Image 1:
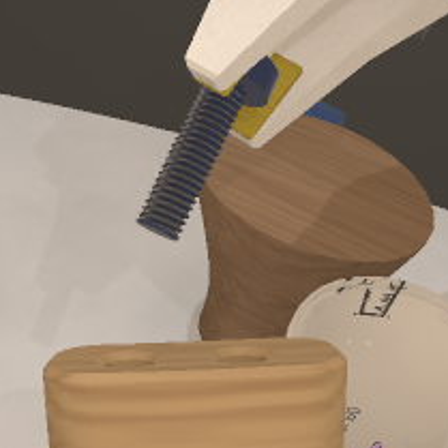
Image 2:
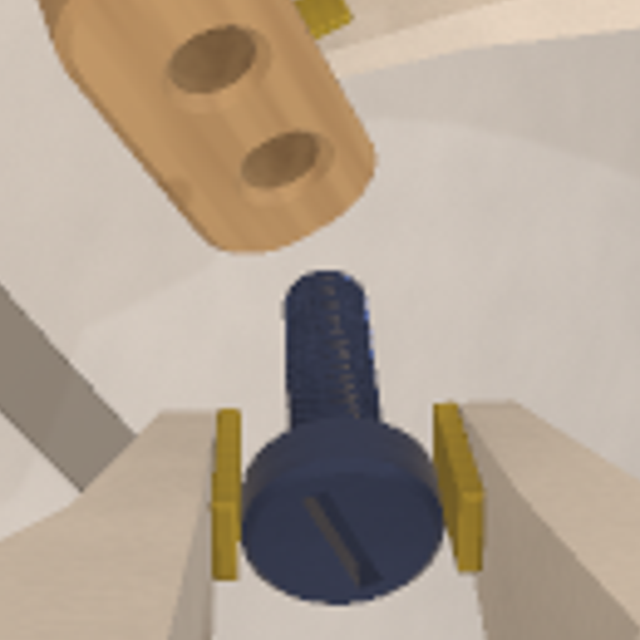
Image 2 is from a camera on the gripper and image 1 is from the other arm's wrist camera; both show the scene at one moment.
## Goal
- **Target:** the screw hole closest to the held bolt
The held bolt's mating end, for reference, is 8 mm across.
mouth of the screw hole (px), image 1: [128, 358]
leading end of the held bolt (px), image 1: [156, 231]
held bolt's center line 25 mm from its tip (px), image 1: [219, 99]
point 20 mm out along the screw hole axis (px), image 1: [122, 237]
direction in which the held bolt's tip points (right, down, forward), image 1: [-0.43, 0.90, -0.01]
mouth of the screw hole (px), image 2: [284, 169]
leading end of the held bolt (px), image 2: [325, 303]
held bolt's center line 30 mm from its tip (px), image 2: [341, 509]
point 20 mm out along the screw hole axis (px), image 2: [355, 313]
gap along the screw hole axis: 2.1 cm
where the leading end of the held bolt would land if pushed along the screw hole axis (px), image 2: [252, 150]
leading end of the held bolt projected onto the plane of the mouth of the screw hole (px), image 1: [161, 355]

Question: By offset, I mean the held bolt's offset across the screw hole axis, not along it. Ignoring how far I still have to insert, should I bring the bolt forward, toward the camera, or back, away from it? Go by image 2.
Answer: I should bring it back.

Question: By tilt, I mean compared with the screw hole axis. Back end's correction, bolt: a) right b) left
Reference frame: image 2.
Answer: a

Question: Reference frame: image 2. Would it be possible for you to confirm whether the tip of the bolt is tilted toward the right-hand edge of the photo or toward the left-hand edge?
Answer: It is tilted toward the right-hand edge.

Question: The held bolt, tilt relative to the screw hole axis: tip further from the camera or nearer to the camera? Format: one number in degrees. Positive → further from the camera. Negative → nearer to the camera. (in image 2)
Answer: 27

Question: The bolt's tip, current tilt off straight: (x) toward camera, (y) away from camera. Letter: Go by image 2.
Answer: y

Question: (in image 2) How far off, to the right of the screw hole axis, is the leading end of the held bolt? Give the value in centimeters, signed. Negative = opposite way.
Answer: -0.2
